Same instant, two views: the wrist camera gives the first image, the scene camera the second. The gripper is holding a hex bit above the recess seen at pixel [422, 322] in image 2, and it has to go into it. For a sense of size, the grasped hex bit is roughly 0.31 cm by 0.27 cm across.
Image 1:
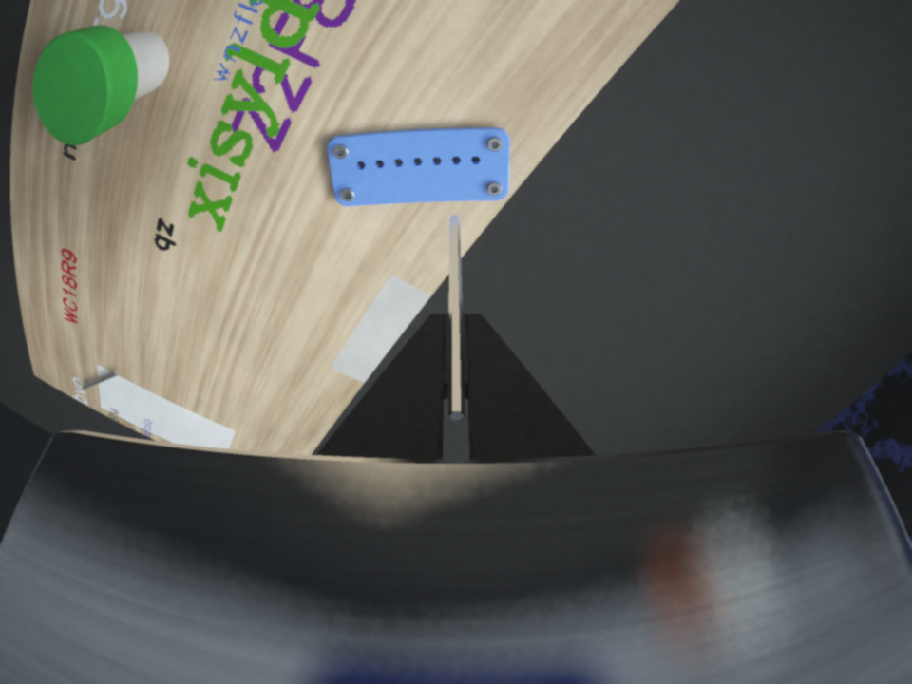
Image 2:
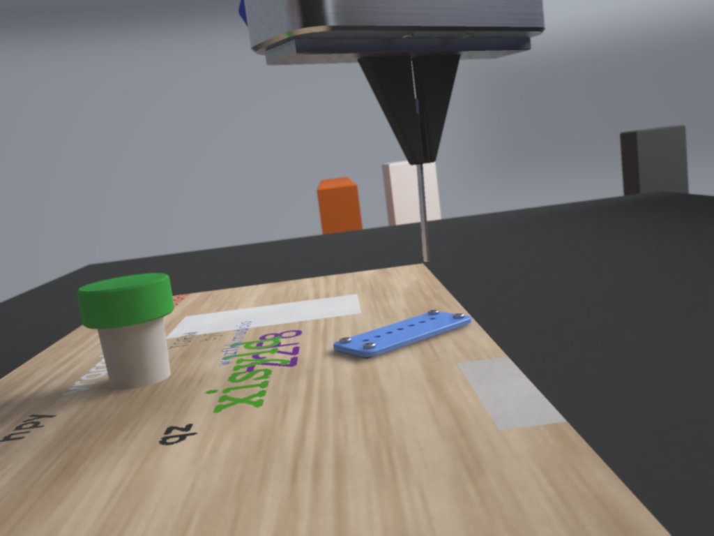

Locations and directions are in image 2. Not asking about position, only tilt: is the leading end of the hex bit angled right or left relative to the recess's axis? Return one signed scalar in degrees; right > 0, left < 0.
-2.0
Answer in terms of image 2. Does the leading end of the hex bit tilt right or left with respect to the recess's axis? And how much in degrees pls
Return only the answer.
Left, 2.0 deg
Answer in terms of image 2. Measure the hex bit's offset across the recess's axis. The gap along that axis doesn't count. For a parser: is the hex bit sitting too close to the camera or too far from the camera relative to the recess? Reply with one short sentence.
It is too close to the camera.
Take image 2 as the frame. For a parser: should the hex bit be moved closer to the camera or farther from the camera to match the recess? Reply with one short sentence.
It should be moved farther from the camera.
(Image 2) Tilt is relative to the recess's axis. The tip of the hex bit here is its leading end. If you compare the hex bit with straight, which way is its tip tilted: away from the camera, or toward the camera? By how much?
Away from the camera, 1.8 degrees
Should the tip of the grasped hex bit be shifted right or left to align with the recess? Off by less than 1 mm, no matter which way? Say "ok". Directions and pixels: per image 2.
Left
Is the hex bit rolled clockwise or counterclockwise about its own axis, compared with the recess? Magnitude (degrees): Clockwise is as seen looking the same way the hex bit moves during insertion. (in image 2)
Can't tell exactly from this view: probably between 18.0 deg clockwise and 10.0 deg counterclockwise. A closer look or another angle would help.
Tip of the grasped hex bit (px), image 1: (454, 218)
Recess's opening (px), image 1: (456, 160)
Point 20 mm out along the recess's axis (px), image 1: (456, 180)
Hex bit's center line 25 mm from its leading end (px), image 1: (455, 264)
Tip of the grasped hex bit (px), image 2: (426, 261)
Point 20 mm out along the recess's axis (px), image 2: (417, 281)
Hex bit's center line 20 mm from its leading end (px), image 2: (423, 218)
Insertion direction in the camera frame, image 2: [0.12, 0.98, 0.16]
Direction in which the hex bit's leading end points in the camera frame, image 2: [0.09, 0.98, 0.19]
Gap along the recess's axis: 30.3 mm
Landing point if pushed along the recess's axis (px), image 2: (433, 324)
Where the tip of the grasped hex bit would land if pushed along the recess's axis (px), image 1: (455, 182)
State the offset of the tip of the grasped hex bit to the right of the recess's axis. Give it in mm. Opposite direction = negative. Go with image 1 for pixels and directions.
-0.4
